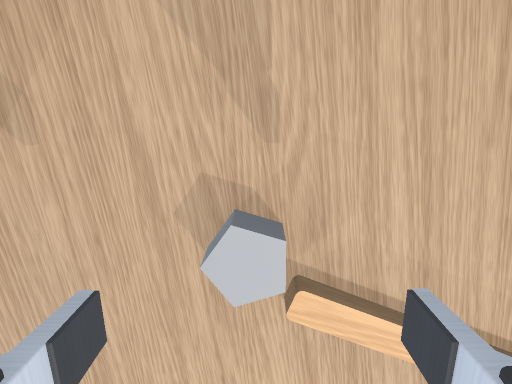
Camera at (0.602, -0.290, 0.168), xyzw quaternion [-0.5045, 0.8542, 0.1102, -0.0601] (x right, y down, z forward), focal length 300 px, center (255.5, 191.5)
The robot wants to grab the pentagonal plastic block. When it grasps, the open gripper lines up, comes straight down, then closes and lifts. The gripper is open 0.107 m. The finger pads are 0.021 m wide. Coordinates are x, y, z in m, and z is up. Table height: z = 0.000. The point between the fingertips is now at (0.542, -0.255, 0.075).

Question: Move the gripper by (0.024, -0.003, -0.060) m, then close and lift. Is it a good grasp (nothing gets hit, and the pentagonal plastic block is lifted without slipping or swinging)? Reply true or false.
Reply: false

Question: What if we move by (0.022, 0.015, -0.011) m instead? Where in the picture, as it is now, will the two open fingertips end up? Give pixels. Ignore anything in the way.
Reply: (51, 269) and (329, 267)

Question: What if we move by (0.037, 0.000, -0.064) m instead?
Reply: (122, 187) and (321, 185)

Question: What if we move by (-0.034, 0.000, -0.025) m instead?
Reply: (174, 336) and (405, 335)

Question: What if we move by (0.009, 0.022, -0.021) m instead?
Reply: (75, 289) and (324, 288)
